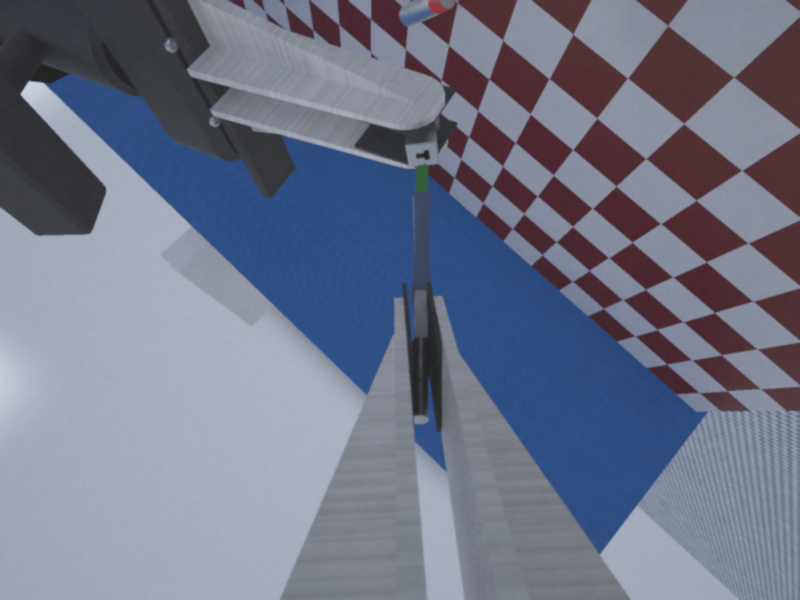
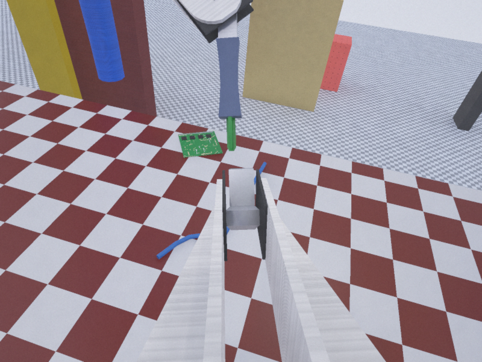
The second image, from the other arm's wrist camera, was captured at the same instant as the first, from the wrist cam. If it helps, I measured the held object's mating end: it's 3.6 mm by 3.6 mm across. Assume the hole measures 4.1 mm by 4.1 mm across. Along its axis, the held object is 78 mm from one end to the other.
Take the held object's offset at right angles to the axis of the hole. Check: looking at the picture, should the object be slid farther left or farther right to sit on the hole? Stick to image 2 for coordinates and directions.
Farther right
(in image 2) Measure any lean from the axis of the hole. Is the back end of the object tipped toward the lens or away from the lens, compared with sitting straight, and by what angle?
Toward the lens, 4°
